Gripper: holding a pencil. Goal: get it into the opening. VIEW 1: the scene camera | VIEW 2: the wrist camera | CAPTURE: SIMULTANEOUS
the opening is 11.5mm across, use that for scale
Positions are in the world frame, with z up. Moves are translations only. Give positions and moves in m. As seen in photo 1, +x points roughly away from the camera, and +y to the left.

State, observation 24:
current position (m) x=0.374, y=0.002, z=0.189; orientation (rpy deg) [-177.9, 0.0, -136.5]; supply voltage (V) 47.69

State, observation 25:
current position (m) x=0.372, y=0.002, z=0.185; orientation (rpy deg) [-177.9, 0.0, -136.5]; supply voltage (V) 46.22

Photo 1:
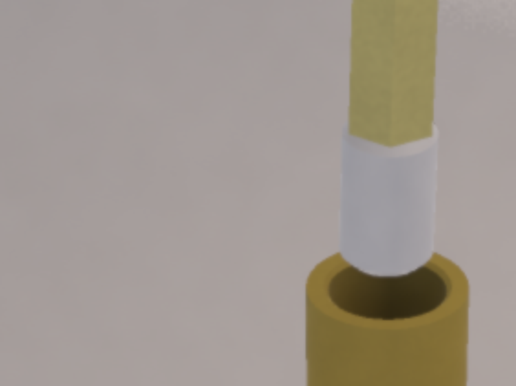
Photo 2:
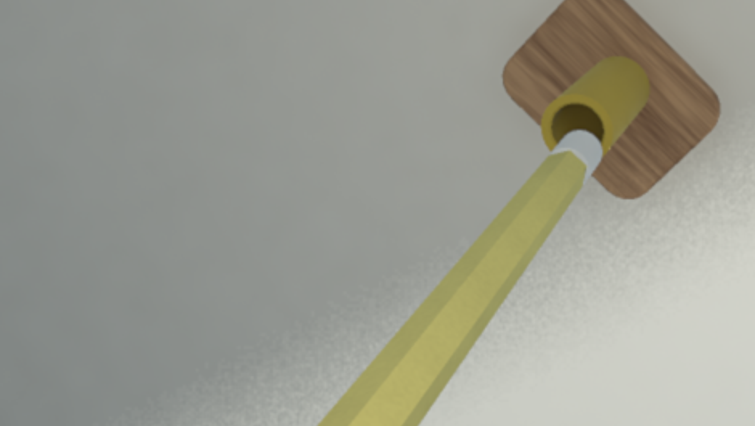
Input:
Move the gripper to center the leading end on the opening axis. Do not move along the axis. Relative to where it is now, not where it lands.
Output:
x=0.004, y=0.000, z=0.000
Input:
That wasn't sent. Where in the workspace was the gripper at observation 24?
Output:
x=0.374, y=0.002, z=0.189
